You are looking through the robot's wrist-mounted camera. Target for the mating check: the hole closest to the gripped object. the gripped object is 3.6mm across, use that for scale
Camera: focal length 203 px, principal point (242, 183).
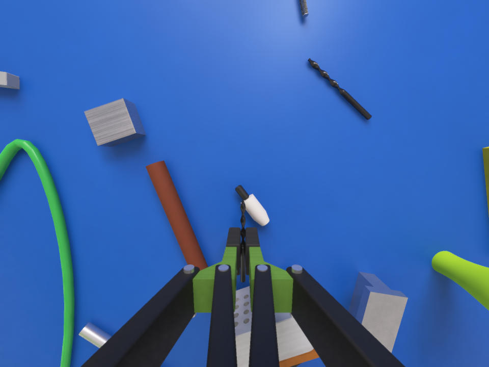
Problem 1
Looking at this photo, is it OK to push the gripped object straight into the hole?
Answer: No. Swing the gripped object's back end 20 degrees left and 8 degrees to the far side, pivoting on its leading end. Shift the gripped object 2.0 mm left. Then slide it straight in.
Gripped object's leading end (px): (242, 281)
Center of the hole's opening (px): (246, 296)
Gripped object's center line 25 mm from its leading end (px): (242, 247)
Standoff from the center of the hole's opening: 11.4 mm
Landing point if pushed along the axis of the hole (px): (248, 295)
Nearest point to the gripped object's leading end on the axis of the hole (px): (240, 282)
